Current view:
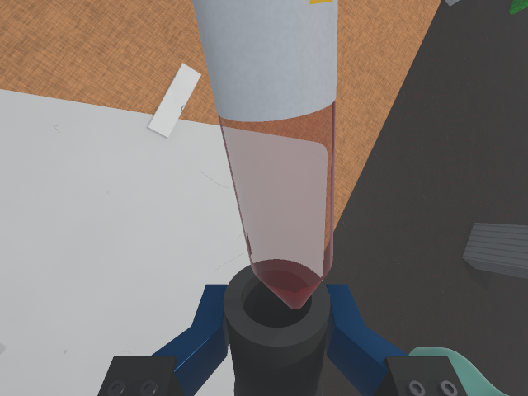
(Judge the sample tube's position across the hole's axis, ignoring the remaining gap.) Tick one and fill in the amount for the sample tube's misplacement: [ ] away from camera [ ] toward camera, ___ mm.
Toward camera, 4.3 mm
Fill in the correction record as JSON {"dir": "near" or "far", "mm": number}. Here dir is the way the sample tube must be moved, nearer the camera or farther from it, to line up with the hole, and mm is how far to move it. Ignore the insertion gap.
{"dir": "far", "mm": 4.3}
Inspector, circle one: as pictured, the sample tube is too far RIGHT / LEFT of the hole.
Right
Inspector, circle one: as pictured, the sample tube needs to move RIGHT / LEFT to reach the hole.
Left
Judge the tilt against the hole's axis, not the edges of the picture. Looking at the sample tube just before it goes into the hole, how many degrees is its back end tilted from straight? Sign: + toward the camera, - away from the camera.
+4°
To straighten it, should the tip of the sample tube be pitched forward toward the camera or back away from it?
The tip should be pitched forward toward the camera.
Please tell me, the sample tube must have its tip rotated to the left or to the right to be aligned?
To the left.
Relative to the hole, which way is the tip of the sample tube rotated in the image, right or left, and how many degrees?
Right, 5 degrees
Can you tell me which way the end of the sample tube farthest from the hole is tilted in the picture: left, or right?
Left
